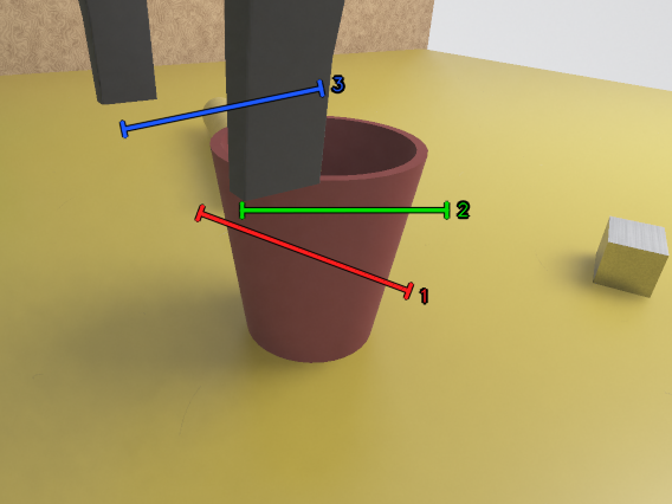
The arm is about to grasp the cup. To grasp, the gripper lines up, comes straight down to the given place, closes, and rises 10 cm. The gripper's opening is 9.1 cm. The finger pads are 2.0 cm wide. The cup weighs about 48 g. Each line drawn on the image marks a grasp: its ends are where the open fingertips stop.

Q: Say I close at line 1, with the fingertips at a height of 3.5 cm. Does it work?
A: Yes.
